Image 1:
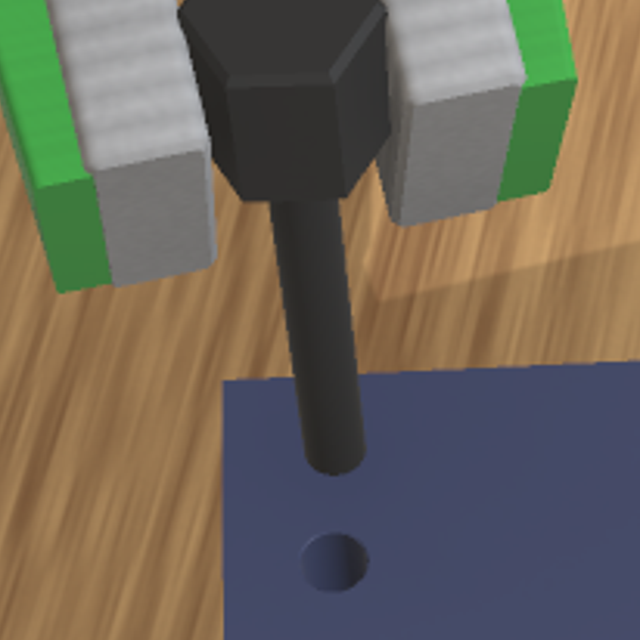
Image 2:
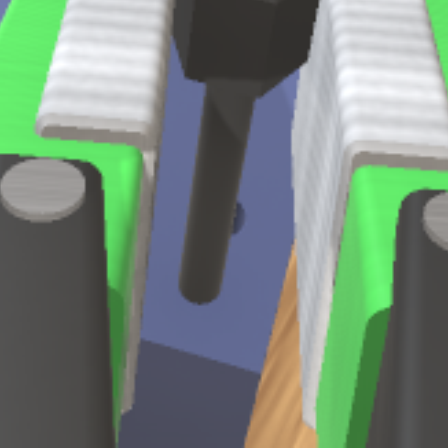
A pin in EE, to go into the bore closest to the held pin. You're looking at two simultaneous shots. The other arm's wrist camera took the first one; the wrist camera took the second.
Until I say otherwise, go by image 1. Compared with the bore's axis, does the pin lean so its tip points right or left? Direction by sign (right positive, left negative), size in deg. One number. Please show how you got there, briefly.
Tip at [335, 453]
50 mm back along its center line: [280, 19]
If it were straight, that would be at [280, 19]
The difference has a component of 0.0 px right
At about 17.09 px/mm, that's 0.0 / 17.09 = 0.0 mm
Its rear end leans asin(0.0 / 50) = 0° that way
Answer: 0
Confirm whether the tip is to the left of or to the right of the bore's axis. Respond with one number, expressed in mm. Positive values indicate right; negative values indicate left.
1.2
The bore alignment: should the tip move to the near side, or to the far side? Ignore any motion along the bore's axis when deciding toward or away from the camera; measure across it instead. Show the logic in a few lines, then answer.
Image 1: tip at [335, 453], bore at [333, 561]
Image 2: tip at [199, 287], bore at [224, 215]
Let g be the gap along the axis, d the offset away from image 1's camera, and s the offset to the right in image 1
s ≈ 1.2 mm
In image 1 it looks 7.8 mm out along the axis: 0.49 g + 0.87 d = 7.8
In image 2 it looks -7.3 mm out along the axis: 0.55 g - 0.84 d + 0.01 s = -7.3
Solving: g = 0.2 mm, d = 8.8 mm
Answer: near side
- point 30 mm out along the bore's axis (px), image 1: [302, 333]
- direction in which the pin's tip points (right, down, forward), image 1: [0.01, 0.49, 0.87]
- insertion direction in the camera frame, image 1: [0.01, 0.49, 0.87]
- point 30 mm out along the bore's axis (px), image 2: [255, 34]
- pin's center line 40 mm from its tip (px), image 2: [240, 33]
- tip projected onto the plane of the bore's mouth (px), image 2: [199, 287]
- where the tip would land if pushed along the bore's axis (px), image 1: [335, 454]
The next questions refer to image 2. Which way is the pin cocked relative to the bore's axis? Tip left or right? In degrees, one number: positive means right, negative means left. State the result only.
0
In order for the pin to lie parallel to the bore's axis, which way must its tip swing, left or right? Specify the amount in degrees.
0°
